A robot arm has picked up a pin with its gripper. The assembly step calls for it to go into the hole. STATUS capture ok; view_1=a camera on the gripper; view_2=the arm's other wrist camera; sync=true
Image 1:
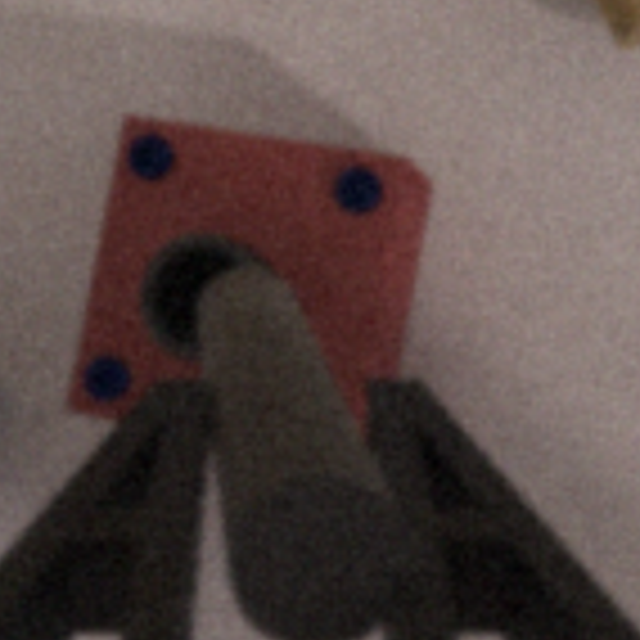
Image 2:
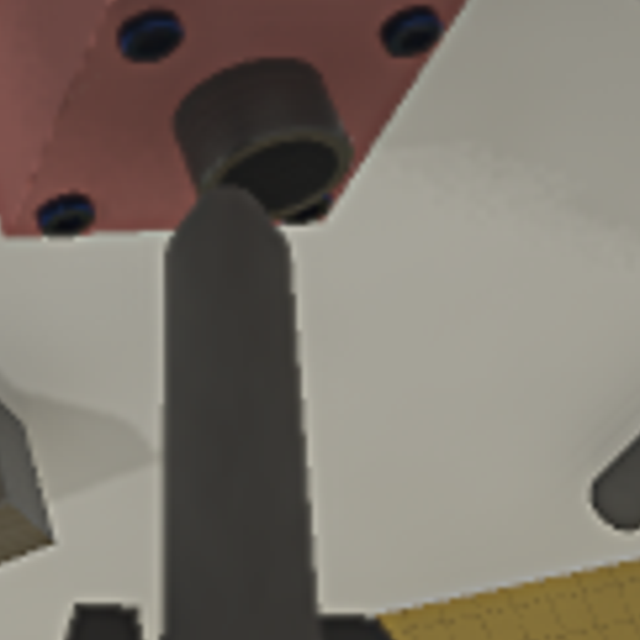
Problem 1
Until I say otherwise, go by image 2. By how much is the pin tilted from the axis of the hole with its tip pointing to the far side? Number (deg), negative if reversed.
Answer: 21.9

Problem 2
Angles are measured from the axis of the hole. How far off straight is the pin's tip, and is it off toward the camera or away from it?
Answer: 21.9°, away from the camera

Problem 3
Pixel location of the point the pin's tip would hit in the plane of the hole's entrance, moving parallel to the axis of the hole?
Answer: (215, 180)

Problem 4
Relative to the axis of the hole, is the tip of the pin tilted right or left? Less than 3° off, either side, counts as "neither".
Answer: Right

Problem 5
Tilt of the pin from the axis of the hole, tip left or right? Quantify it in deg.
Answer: Right, 11.5°

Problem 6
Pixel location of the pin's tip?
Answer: (226, 209)

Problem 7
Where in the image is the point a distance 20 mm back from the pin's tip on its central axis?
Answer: (230, 352)

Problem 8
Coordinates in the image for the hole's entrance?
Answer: (277, 178)

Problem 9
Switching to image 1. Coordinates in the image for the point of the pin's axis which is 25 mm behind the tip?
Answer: (258, 354)

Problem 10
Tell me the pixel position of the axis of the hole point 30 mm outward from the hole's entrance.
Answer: (114, 275)

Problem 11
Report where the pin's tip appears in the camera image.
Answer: (244, 306)

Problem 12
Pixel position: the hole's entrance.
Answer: (199, 296)

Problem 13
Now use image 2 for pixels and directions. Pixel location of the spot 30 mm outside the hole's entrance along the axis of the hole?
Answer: (385, 444)

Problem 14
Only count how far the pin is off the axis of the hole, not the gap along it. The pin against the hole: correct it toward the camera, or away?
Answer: away

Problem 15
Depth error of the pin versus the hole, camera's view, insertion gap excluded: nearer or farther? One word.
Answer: nearer

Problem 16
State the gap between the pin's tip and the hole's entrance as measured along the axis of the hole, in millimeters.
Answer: 3.6 mm

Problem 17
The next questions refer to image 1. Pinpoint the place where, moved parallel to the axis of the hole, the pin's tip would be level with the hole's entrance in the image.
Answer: (252, 308)

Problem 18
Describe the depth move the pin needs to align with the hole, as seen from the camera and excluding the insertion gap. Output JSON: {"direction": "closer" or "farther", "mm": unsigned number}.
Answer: {"direction": "farther", "mm": 7.0}
